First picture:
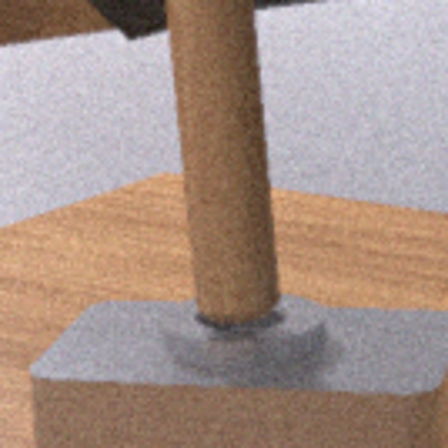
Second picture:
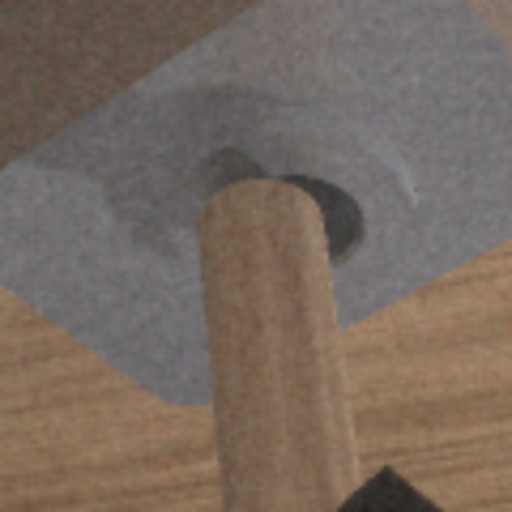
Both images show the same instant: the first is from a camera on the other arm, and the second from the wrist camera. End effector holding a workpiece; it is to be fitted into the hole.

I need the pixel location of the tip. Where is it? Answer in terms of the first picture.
(239, 315)
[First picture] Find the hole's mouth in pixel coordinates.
(242, 316)
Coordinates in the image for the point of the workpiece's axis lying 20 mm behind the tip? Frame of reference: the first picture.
(225, 165)
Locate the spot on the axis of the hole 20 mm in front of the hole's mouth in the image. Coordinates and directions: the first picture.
(238, 170)
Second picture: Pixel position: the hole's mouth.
(294, 227)
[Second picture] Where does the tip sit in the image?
(258, 214)
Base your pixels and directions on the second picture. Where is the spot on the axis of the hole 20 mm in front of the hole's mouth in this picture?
(297, 391)
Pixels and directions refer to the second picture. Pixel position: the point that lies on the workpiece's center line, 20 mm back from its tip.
(278, 379)
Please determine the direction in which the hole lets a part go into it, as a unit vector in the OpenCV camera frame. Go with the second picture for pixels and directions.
[-0.10, -0.83, 0.55]
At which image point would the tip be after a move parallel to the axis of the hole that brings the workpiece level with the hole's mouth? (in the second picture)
(258, 203)
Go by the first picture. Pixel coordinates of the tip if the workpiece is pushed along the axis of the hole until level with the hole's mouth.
(240, 325)
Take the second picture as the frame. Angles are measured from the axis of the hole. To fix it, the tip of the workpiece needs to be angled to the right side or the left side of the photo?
It needs to be angled to the right side.
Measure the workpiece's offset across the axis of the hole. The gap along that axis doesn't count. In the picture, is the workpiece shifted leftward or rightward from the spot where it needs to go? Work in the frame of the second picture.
It's shifted leftward.
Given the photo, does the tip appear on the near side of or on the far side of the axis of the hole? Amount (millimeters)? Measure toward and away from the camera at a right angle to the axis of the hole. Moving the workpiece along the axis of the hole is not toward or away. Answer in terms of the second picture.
3 mm to the near side
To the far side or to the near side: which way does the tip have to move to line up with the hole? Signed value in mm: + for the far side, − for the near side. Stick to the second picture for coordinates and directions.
3
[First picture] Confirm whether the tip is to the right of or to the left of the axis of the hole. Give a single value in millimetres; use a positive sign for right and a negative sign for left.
0
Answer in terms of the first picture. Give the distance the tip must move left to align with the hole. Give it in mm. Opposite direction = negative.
0
